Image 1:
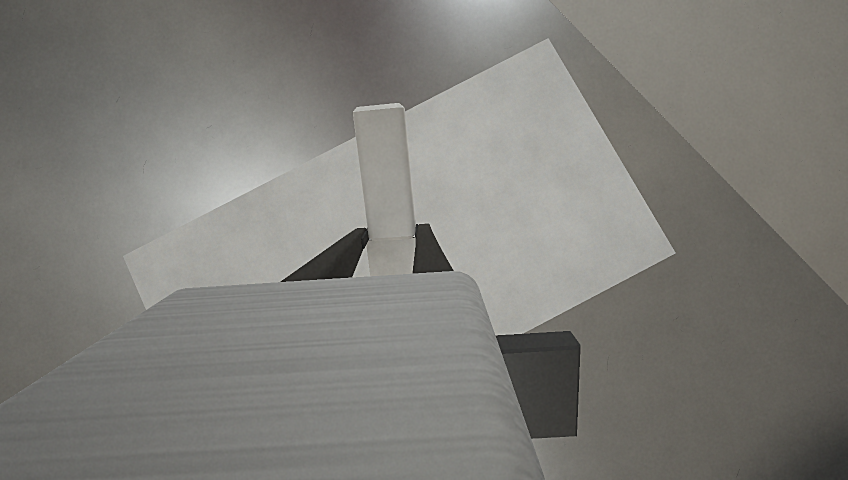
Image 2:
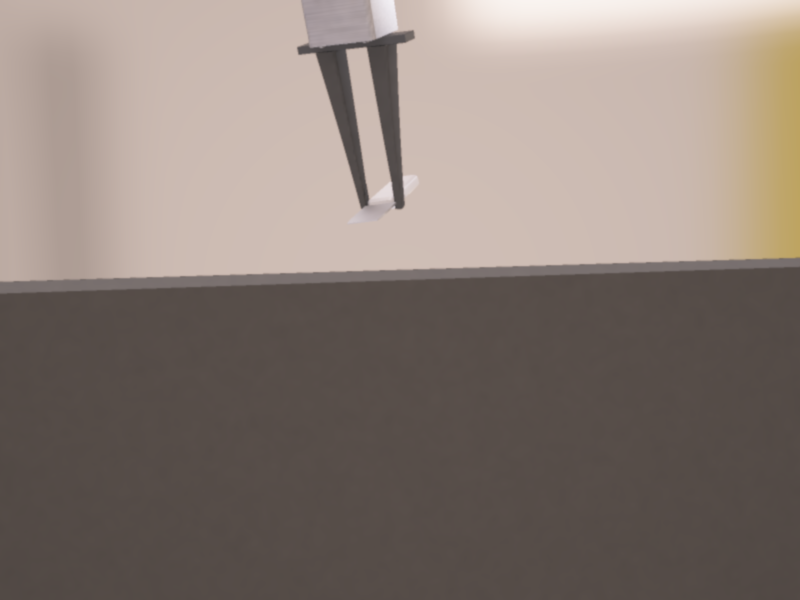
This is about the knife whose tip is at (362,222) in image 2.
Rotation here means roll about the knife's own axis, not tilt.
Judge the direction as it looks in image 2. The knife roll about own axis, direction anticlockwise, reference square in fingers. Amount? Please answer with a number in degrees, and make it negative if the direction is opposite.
6
